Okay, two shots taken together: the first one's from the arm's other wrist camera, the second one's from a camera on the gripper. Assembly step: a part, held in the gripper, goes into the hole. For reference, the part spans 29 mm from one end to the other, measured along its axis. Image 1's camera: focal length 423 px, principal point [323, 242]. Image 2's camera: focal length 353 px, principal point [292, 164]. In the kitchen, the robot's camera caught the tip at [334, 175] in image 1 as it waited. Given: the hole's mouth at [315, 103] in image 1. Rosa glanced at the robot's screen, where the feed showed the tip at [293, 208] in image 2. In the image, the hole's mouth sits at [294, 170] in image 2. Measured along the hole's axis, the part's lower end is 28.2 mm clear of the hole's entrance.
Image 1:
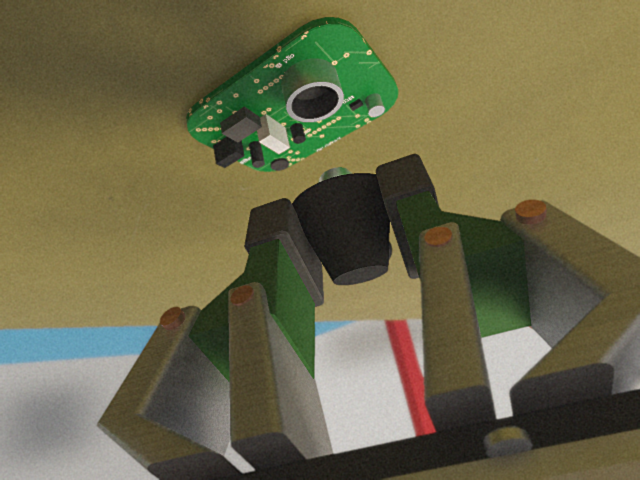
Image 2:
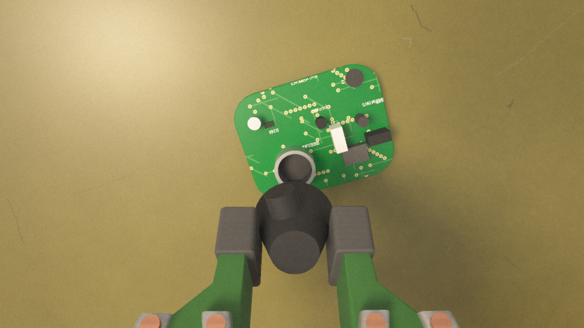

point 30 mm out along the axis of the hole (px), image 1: [337, 189]
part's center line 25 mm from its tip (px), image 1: [357, 261]
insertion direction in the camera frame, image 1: [-0.22, -0.91, 0.35]
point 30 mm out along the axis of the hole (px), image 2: [296, 198]
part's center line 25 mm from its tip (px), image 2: [294, 245]
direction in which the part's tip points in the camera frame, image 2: [0.00, -0.31, 0.95]
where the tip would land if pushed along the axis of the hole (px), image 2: [293, 181]
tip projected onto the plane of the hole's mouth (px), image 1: [312, 92]
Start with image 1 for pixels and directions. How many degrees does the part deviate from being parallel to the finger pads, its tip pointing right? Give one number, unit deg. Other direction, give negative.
0
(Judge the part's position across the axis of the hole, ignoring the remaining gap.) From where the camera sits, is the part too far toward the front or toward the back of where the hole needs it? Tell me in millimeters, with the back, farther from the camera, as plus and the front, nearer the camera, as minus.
-4.9 mm
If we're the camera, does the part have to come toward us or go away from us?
away from us
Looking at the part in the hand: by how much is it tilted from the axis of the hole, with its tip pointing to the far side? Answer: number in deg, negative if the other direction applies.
0
